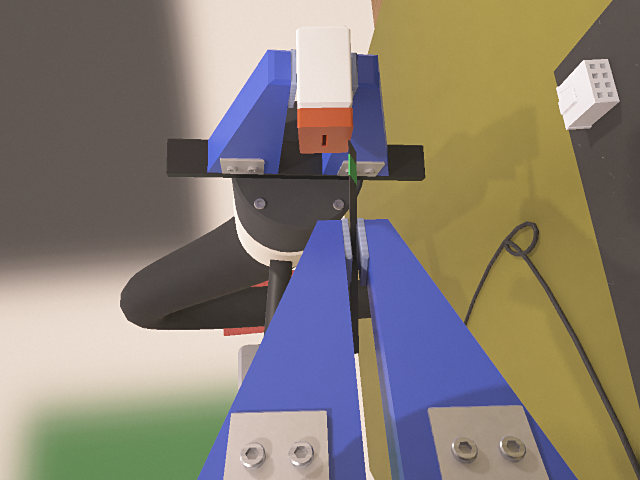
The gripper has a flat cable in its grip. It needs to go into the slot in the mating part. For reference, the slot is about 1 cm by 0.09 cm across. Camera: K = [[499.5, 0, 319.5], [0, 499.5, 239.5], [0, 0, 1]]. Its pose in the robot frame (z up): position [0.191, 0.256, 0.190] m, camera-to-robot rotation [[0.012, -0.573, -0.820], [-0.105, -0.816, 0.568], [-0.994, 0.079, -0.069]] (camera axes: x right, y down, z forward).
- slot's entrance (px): (324, 141)
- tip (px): (352, 146)
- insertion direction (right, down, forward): [-0.02, -0.99, 0.11]
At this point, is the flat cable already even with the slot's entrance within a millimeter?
yes
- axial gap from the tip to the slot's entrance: 1 mm
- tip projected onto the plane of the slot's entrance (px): (352, 144)
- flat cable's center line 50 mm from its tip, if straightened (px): (357, 325)
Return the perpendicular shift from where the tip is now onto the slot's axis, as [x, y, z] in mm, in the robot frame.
[3.1, -1.1, 8.1]
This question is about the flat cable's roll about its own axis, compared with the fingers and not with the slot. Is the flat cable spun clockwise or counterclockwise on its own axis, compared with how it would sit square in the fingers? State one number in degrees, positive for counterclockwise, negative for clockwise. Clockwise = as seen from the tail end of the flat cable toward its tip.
16
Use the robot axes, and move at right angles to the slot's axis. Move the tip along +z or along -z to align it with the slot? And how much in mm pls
+z, 8 mm
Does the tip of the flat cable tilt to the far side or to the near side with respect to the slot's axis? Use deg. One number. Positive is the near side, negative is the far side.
-5
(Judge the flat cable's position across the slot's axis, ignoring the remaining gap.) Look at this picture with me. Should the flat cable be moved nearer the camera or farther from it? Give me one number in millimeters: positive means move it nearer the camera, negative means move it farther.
+4 mm
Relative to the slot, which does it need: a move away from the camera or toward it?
toward
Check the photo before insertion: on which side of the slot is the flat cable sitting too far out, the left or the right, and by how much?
The right, 8 mm
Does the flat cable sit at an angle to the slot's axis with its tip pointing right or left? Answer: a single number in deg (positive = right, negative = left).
1
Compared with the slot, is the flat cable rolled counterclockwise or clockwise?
counterclockwise
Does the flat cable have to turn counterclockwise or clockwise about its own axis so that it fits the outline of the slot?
clockwise
